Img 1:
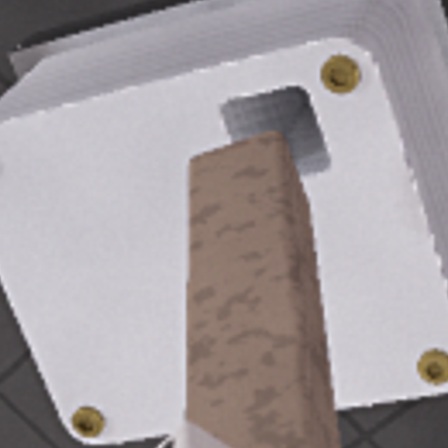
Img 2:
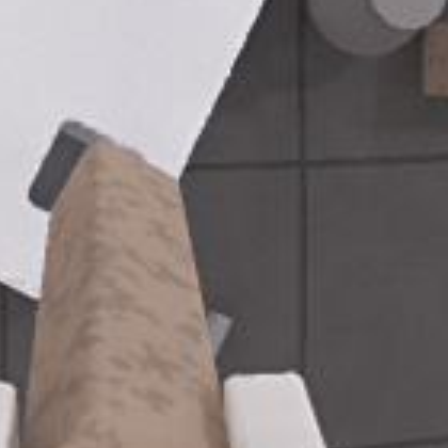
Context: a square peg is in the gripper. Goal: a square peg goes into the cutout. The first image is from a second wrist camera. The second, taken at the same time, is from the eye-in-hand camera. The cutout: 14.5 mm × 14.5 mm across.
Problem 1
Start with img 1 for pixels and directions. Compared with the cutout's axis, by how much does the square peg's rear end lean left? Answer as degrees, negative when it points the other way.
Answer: -17

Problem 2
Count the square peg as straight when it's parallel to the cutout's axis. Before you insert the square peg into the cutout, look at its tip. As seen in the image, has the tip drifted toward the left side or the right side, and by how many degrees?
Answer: The left side, 17 degrees

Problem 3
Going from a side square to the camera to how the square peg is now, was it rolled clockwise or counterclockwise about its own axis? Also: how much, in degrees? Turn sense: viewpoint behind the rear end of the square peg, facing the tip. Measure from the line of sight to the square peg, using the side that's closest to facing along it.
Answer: counterclockwise, 16°

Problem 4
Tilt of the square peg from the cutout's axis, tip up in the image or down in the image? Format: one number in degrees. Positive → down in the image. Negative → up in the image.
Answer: -1

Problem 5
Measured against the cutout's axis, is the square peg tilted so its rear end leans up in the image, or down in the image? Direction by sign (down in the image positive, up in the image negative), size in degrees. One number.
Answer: 1

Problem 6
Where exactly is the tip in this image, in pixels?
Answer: (249, 185)

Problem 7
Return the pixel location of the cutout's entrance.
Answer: (274, 137)

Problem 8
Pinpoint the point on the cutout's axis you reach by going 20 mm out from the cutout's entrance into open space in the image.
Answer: (237, 190)

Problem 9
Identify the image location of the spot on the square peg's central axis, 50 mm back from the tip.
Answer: (261, 377)

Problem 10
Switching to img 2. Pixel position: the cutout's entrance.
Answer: (86, 178)

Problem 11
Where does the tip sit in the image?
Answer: (114, 200)

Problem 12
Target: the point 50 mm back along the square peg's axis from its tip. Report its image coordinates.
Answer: (118, 323)

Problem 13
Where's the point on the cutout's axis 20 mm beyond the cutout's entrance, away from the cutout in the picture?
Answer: (118, 188)

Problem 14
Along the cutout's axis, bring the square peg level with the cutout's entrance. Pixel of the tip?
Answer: (82, 190)

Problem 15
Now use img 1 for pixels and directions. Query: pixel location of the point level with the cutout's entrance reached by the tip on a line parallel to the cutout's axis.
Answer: (285, 133)
